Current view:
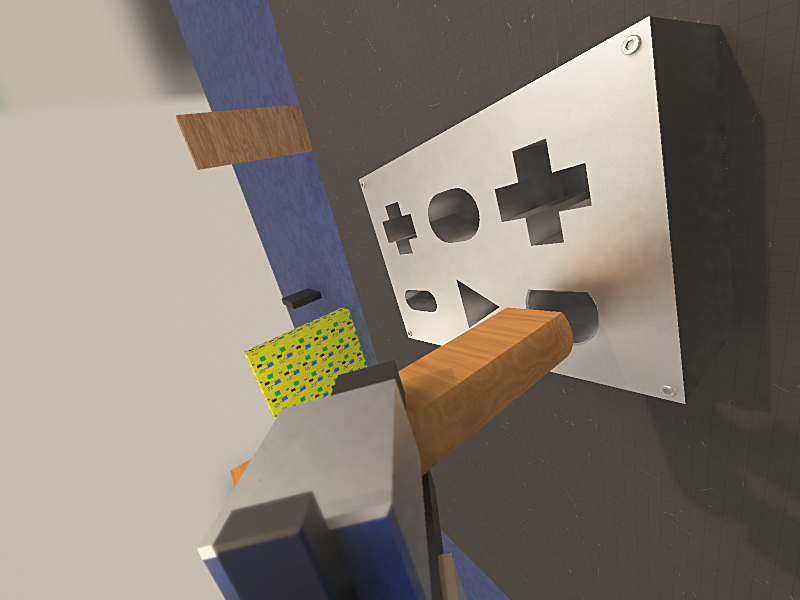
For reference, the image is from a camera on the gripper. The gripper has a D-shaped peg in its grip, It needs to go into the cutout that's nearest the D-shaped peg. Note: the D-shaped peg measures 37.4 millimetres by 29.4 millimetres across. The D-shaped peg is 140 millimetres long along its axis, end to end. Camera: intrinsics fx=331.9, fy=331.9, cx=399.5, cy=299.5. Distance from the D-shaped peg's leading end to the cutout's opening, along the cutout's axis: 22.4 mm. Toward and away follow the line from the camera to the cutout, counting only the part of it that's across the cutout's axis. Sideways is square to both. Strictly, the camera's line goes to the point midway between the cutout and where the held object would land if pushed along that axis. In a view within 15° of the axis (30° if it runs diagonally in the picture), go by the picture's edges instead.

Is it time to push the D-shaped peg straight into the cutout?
Yes. It's lined up and straight, so guide it straight in.

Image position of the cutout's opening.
(559, 311)

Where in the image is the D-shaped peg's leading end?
(536, 329)

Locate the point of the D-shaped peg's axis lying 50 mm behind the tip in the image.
(466, 377)

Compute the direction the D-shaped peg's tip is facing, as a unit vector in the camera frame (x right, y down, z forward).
[0.79, -0.36, 0.49]

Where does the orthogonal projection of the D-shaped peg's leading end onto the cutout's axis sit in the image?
(535, 329)

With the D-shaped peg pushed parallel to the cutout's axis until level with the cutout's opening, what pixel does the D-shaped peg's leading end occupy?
(560, 311)

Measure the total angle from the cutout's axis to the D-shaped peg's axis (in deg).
1°
